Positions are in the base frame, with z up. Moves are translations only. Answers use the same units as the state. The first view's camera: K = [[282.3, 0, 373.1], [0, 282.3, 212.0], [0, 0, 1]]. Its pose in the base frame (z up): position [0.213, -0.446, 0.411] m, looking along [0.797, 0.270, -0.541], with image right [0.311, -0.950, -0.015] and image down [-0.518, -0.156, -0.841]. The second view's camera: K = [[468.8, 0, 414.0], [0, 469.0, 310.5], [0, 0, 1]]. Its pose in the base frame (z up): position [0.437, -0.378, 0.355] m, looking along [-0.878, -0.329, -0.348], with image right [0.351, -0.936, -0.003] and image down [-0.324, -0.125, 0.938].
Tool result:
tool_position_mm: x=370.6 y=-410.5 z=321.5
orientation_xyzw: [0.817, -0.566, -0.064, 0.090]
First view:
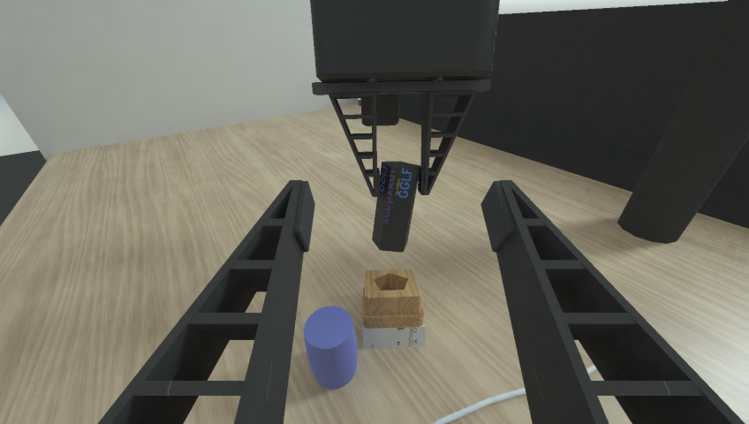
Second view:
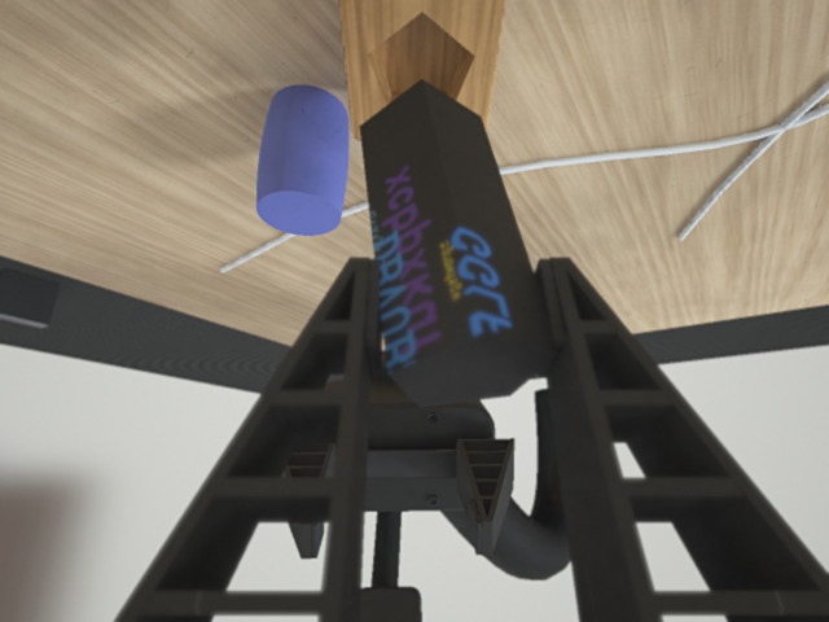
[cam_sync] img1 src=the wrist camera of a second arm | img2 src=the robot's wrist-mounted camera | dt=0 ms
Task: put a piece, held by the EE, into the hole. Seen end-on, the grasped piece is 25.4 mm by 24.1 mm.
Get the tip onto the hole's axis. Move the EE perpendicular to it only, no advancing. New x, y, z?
x=370.7 y=-410.9 z=321.5
